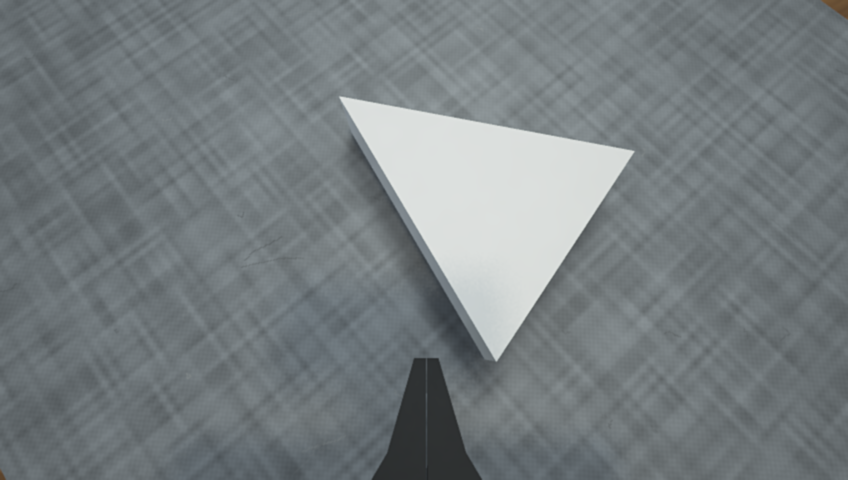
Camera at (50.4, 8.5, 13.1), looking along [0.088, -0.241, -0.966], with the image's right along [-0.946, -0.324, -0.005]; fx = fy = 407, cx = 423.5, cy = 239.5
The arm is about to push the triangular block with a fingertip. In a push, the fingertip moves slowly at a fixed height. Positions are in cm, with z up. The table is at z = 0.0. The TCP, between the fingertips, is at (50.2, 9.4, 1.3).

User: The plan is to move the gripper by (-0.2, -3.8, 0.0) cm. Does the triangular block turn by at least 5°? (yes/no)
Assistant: yes

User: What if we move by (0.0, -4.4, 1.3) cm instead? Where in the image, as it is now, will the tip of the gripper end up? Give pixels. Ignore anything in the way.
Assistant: (479, 221)
